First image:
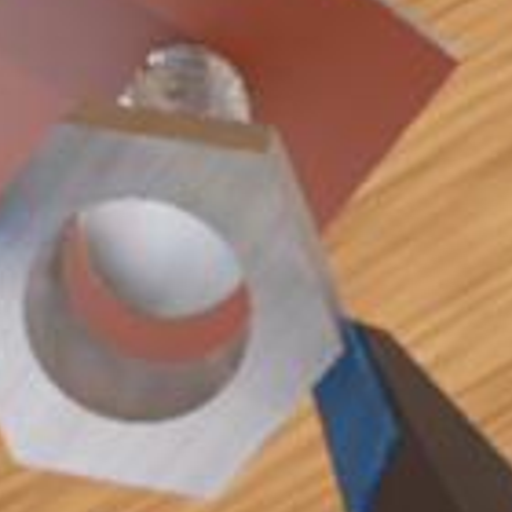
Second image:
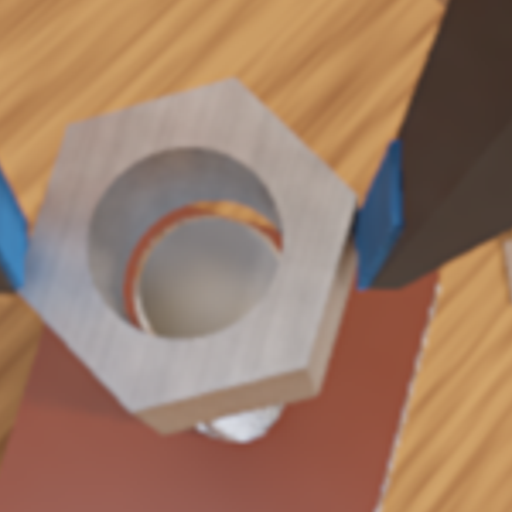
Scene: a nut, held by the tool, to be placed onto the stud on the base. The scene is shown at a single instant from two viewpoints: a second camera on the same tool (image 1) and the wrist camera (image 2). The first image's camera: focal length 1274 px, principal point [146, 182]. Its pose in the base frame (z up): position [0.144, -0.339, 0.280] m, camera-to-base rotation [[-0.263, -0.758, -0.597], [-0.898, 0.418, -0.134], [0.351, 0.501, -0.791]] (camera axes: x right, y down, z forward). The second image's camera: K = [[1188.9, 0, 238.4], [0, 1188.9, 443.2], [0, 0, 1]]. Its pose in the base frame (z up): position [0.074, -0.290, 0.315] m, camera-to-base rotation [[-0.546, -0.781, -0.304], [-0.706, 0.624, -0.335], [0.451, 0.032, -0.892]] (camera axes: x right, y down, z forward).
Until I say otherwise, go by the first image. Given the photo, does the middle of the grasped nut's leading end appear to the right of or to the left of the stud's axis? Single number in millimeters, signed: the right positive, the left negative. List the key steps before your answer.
Leading end at [161, 266], stud at [166, 236]
Gap along the axis ≈ 8.1 mm
Pushed straight on, it lands at [163, 246]
Its miss has a component of 1.6 px to the left
Scale that way ≈ 7.8 px/mm
Offset = 1.6 / 7.8 = 0.2 mm
Final answer: -0.2

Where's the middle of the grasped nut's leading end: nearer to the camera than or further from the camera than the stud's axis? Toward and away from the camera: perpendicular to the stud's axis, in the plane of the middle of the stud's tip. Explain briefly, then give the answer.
The first image: leading end at [161, 266], stud at [166, 236]
The second image: leading end at [209, 285], stud at [211, 289]
Let g be the gap along the axis, d the offset away from the first image's camera, and s the offset to the right in the first image
s ≈ -0.2 mm
In the first image it looks 3.7 mm out along the axis: 0.29 g + 0.96 d = 3.7
In the second image it looks 0.6 mm out along the axis: 0.25 g - 0.97 d + 0.01 s = 0.6
Solving: g = 8.0 mm, d = 1.4 mm
Final answer: further

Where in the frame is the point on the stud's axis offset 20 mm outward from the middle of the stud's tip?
[159, 286]

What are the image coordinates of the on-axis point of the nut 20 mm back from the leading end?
[136, 313]

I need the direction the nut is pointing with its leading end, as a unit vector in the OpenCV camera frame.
[0.14, -0.19, 0.97]

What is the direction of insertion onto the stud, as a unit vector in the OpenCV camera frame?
[0.06, -0.24, 0.97]

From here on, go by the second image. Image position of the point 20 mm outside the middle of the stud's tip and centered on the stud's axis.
[203, 252]

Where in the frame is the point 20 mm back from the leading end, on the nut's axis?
[184, 243]

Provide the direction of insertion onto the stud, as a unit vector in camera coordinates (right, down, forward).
[0.03, 0.12, 0.99]

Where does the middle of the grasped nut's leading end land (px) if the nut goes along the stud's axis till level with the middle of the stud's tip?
[212, 299]
